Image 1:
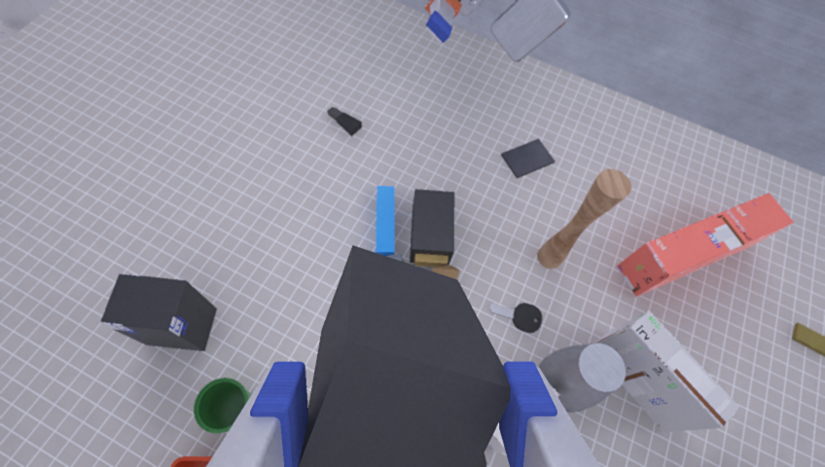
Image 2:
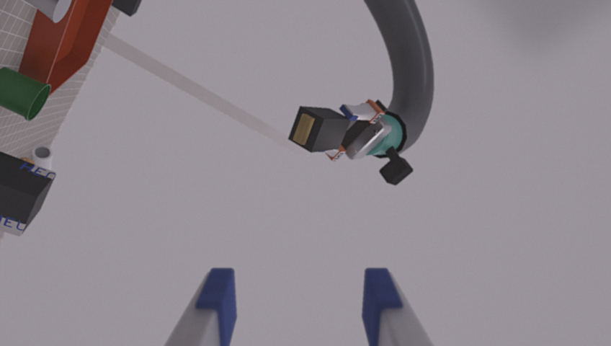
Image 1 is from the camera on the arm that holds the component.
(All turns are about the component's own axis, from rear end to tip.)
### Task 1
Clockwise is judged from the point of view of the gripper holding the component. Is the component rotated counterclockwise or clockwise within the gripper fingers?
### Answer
clockwise
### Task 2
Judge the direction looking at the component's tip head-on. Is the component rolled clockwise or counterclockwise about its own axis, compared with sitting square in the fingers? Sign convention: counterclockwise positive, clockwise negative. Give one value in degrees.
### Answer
+21
